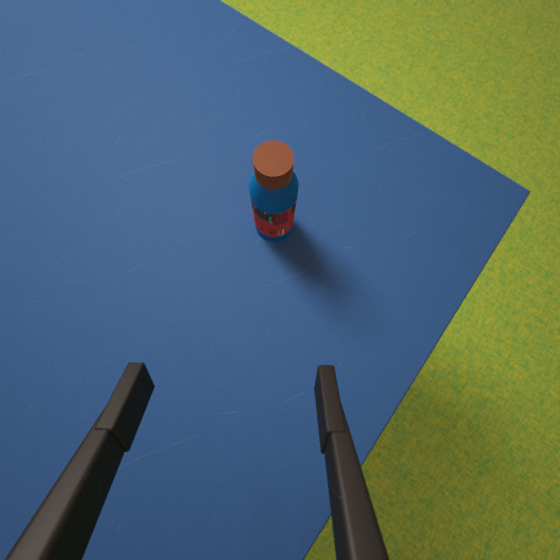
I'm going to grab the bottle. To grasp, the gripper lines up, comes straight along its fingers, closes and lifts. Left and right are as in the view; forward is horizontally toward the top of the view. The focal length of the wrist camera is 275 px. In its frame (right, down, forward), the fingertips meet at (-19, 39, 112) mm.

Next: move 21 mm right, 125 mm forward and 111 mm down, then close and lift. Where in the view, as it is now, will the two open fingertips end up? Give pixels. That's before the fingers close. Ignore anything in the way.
(242, 213) and (317, 215)

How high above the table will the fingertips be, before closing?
43 mm

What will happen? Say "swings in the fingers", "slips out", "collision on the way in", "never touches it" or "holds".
holds

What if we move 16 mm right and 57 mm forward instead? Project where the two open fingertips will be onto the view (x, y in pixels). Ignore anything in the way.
(198, 242) and (346, 245)

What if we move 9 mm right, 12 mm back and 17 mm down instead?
(183, 397) and (330, 399)
